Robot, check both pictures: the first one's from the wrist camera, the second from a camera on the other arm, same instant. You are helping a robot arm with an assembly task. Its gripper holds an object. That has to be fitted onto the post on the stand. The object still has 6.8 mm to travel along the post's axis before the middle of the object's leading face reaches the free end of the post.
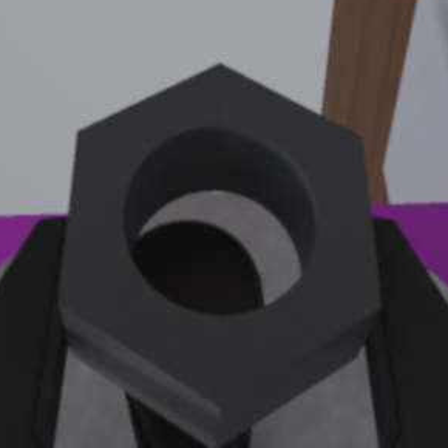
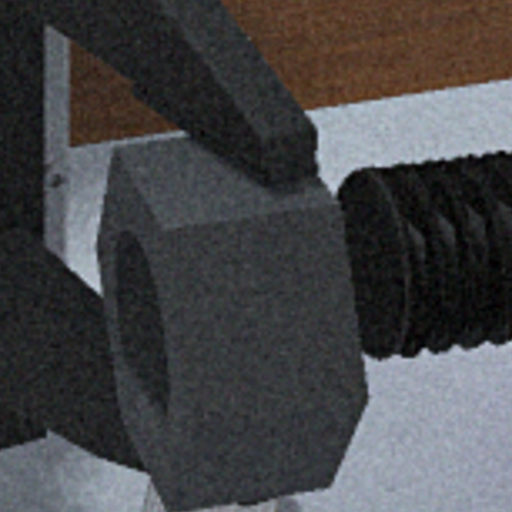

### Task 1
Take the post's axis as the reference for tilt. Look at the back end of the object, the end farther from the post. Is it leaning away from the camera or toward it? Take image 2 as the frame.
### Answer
Away

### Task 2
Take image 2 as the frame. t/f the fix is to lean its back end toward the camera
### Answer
true

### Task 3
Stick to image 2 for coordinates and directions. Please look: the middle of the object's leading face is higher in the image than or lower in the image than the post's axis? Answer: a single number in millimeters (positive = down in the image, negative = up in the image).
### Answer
4

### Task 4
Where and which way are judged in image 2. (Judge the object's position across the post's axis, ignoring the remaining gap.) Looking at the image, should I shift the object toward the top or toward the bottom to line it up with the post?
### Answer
Shift it toward the top of the image.

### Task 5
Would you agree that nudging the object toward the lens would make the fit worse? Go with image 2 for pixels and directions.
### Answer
No

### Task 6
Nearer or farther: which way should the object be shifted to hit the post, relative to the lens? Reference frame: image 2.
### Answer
Nearer

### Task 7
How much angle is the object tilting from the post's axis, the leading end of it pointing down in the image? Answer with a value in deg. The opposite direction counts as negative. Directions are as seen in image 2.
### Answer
-1
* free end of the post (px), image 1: (184, 292)
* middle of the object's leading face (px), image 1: (214, 273)
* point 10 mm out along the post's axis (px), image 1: (182, 265)
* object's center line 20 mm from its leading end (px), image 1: (220, 215)
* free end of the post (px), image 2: (362, 265)
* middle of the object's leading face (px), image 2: (305, 305)
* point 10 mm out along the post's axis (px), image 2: (282, 276)
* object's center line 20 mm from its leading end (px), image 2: (143, 330)
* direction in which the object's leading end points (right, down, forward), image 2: [0.98, -0.15, 0.10]
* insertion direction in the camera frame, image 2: [0.98, -0.13, 0.14]
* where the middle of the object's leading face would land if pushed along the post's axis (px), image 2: (359, 298)
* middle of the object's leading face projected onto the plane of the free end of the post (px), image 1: (214, 291)

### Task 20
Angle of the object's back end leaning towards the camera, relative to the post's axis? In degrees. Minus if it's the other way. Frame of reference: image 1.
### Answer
1
